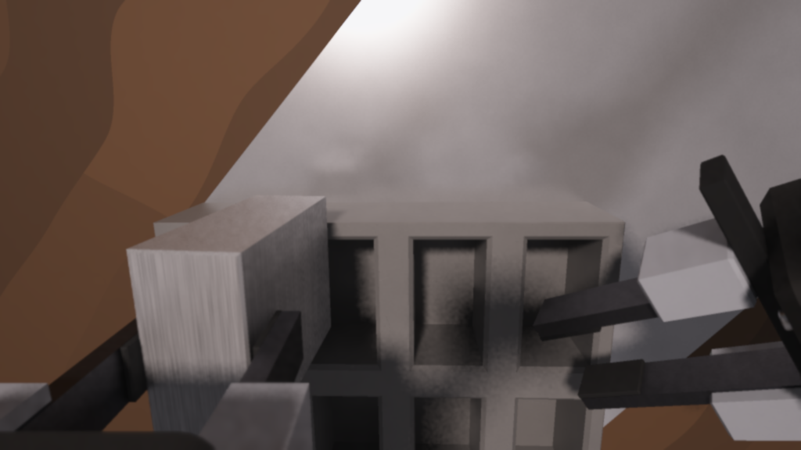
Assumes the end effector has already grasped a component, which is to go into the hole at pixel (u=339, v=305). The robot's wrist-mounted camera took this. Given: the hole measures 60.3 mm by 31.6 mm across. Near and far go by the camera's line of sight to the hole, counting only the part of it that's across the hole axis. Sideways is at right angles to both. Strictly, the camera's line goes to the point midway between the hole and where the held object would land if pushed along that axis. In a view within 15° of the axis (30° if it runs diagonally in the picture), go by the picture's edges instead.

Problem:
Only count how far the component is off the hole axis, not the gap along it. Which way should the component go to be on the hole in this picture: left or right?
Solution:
right
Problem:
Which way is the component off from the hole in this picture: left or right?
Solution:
left
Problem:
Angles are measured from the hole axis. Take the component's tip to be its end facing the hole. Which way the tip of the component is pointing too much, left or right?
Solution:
It points too much to the right.
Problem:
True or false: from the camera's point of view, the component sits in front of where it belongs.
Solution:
True
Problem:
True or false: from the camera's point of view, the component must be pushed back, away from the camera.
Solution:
True
